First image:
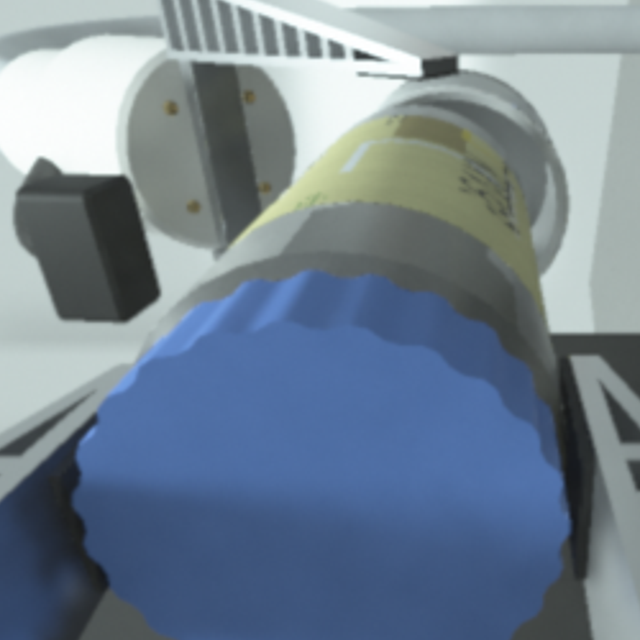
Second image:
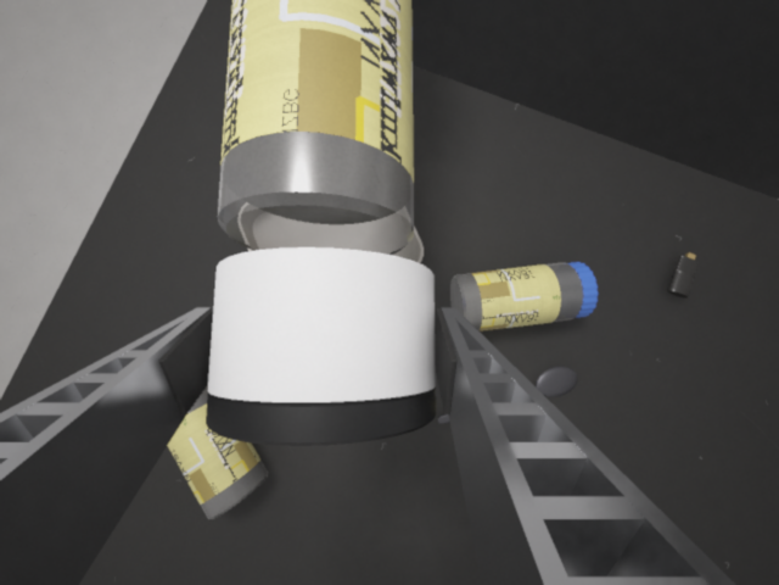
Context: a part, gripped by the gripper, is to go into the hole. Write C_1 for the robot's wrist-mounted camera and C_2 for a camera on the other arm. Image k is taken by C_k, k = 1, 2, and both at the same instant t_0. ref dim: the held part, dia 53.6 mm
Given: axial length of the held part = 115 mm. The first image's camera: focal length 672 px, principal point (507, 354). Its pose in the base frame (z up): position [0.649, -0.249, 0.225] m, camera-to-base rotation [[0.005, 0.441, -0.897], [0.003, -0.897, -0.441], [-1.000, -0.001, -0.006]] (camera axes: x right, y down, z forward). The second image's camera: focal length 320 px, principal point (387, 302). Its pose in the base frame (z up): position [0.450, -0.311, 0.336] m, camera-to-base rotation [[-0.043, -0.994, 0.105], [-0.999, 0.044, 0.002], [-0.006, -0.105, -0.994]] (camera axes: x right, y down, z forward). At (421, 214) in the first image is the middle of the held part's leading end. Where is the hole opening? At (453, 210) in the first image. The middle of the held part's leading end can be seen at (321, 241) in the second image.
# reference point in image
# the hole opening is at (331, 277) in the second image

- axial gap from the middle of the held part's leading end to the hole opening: 8.9 mm
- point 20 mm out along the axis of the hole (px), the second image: (332, 215)
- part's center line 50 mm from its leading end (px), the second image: (325, 85)
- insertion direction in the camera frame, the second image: [0.00, 0.99, -0.13]
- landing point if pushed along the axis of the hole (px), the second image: (320, 272)
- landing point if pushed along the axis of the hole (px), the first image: (423, 204)
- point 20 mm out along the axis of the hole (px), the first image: (450, 234)
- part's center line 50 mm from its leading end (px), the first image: (398, 292)
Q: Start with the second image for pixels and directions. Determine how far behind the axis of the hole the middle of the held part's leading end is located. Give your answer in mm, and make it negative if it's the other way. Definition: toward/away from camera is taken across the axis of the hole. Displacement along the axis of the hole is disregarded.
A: -7.3
